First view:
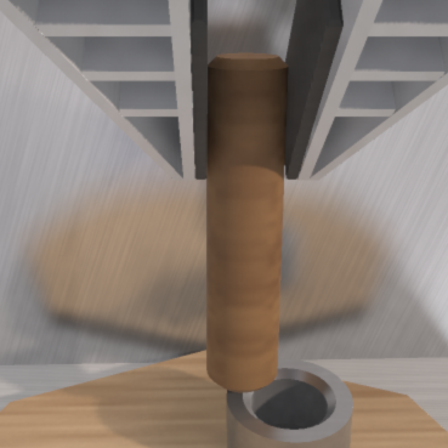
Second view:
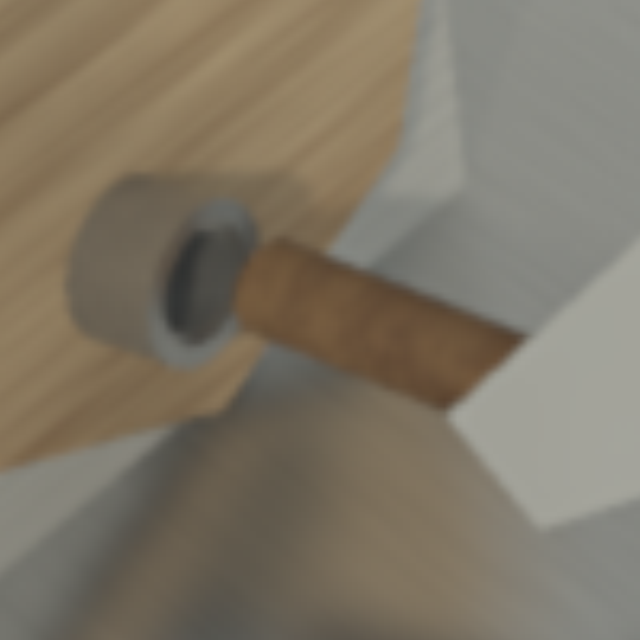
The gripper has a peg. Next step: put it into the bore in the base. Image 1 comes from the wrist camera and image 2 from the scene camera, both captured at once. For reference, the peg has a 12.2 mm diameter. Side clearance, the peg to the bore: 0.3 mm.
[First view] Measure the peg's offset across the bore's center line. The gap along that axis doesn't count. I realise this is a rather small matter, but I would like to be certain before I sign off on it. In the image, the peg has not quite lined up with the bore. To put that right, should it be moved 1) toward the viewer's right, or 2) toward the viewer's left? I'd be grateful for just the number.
1
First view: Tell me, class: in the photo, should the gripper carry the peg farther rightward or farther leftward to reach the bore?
It should carry it farther rightward.
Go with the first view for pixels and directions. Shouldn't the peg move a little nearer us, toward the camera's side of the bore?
Yes
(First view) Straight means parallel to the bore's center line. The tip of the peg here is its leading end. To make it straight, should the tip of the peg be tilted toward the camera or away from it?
The tip should be tilted 4° away from the camera.
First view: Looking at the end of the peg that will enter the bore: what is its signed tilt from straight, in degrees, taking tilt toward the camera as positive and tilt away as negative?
4°
